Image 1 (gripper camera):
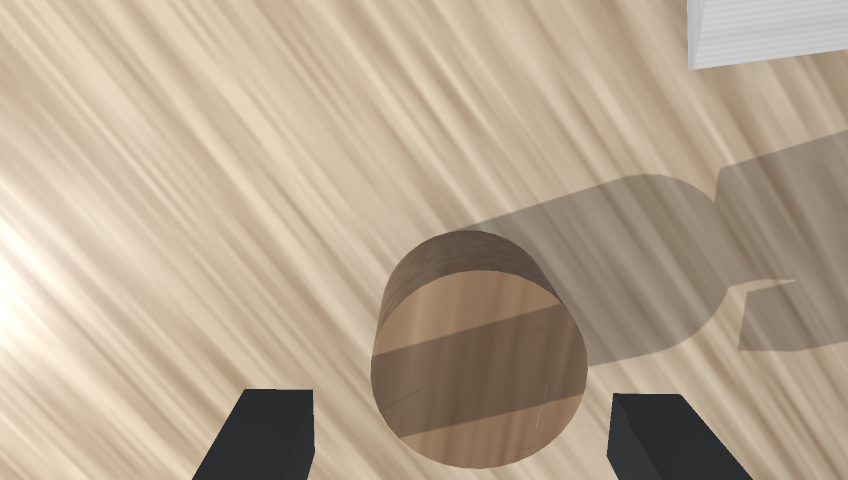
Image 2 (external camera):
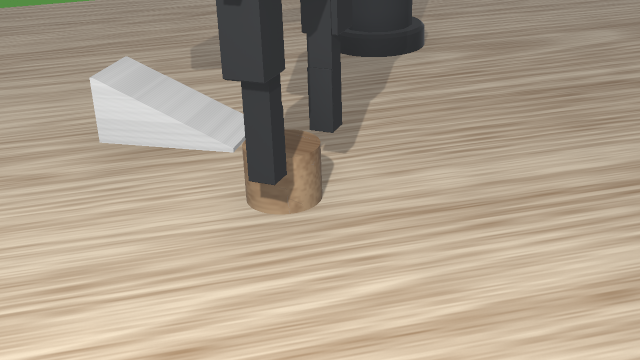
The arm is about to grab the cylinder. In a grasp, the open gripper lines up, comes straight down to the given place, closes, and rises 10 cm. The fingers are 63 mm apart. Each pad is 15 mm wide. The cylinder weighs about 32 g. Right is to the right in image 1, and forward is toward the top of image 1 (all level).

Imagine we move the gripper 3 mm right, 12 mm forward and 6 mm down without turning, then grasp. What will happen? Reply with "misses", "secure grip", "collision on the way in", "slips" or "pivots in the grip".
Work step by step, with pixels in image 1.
Open fingertips: [332, 359] and [620, 362]
Their height above the table: 26 mm
Way in: clear.
The fingers overlap it by 8 mm from their tips.
Width at the pads: 43 mm
Once gripped, the pads press on it head-on.
Weight: about 32 g
Center of mass: [472, 340], 1 mm horizontally from the middle of where it's gripped
The pads can hold that.
Answer: secure grip

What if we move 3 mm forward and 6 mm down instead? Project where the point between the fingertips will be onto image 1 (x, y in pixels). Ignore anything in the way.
[460, 395]
